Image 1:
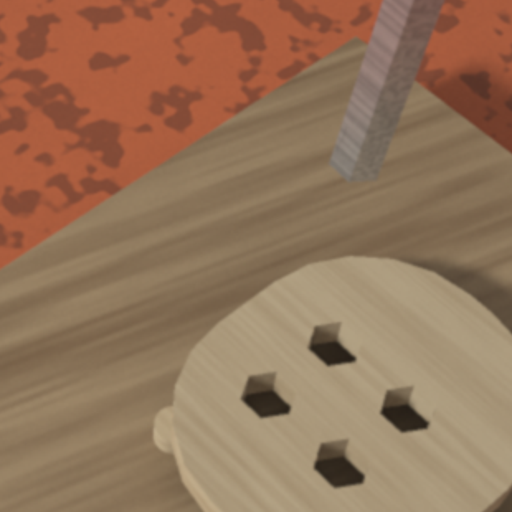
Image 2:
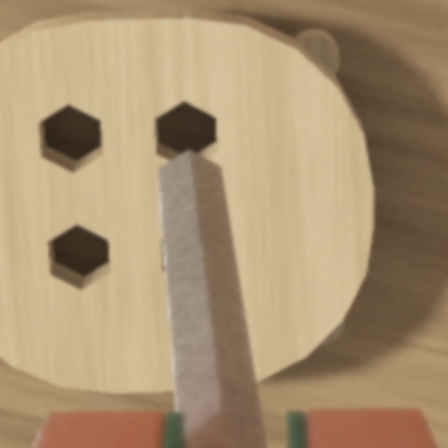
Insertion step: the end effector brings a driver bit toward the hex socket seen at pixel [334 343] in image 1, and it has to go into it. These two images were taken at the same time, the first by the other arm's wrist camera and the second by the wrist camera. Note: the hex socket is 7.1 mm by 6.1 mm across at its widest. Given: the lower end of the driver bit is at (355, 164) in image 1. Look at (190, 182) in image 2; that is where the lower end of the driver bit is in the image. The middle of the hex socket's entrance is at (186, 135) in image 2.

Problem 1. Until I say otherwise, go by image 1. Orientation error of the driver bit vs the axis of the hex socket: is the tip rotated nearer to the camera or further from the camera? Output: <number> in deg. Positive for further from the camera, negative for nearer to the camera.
-1
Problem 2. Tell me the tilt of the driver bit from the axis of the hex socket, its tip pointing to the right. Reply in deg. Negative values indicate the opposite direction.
-5
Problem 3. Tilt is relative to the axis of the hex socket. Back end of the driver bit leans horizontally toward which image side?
Right
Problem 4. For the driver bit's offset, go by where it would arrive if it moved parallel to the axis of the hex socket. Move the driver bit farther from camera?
No
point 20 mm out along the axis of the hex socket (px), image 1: (359, 244)
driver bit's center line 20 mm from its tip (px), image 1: (404, 27)
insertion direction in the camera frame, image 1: [-0.02, 0.56, 0.83]
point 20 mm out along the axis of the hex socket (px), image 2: (179, 194)
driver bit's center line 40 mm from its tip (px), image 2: (213, 379)
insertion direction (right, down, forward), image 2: [-0.04, -0.40, 0.92]
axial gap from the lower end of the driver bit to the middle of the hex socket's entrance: 29 mm
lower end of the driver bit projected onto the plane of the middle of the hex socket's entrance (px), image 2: (198, 97)
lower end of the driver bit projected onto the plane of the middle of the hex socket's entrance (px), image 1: (320, 318)
